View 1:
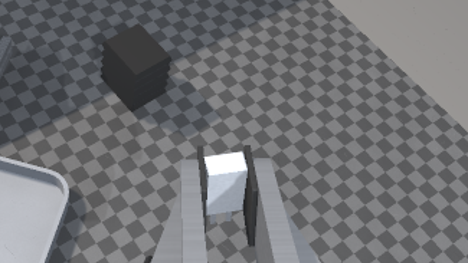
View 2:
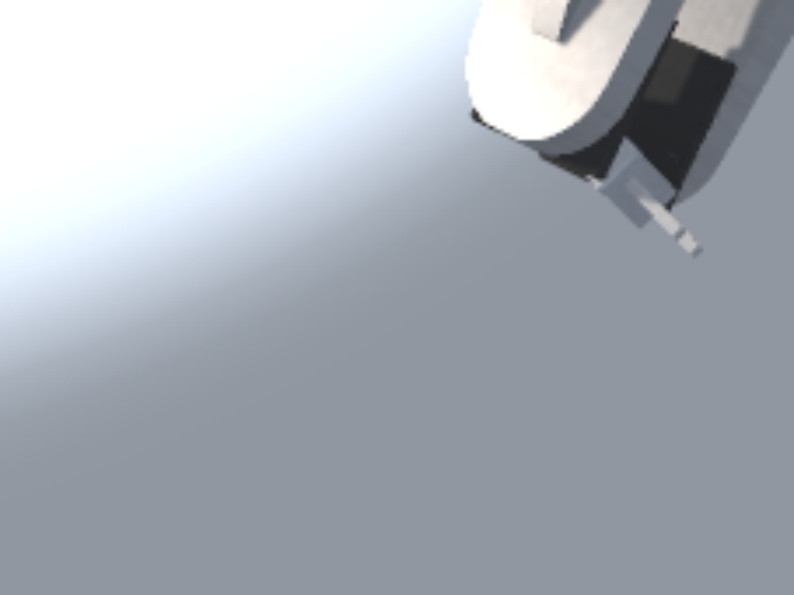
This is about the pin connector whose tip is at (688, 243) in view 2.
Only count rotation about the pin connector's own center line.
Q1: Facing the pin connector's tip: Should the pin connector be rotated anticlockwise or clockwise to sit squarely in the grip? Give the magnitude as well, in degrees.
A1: 9° anticlockwise
